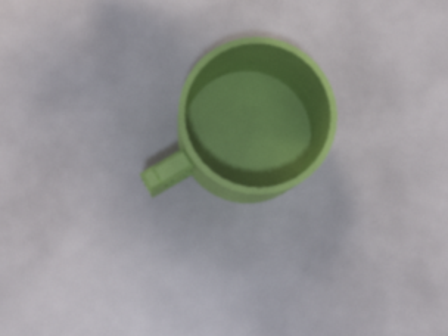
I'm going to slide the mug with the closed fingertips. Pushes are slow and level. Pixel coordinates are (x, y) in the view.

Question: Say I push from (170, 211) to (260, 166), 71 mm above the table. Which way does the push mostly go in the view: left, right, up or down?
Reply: right

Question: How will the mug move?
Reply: It slides, and turns counterclockwise by about 25° (seen from above).
